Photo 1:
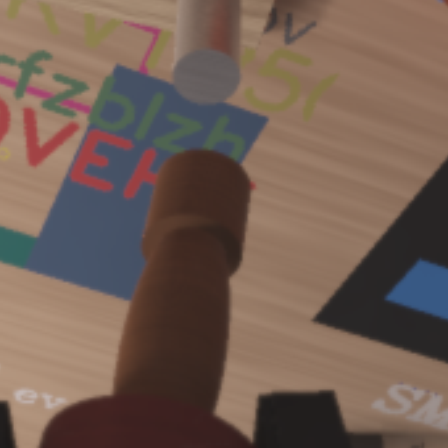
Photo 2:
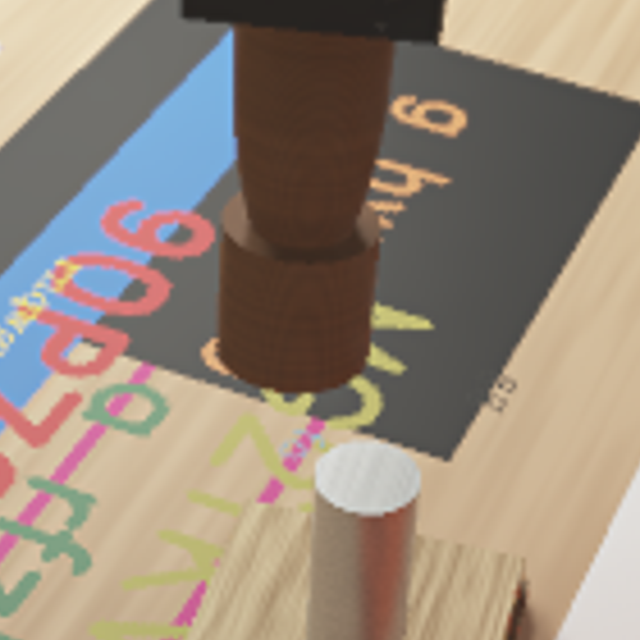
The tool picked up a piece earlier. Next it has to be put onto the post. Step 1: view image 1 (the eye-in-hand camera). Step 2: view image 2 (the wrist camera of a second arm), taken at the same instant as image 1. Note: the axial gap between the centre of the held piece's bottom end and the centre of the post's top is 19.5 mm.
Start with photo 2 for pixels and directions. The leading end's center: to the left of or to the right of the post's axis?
left
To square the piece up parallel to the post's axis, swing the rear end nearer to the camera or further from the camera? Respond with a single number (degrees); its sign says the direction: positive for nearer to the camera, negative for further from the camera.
5.4
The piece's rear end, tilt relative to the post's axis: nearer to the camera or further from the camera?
further
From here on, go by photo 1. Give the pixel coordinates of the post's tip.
[206, 77]
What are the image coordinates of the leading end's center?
[203, 185]
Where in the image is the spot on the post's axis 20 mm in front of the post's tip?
[203, 146]
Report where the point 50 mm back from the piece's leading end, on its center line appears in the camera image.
[162, 405]
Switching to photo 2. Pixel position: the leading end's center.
[292, 351]
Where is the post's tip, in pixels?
[367, 476]
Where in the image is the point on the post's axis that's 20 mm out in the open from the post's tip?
[377, 350]
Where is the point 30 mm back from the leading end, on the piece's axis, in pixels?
[308, 120]
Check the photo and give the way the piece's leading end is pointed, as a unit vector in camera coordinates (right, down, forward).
[-0.11, 0.81, 0.57]
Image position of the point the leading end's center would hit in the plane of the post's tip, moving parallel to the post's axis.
[287, 474]
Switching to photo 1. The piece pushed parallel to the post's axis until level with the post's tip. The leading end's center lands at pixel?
[206, 117]
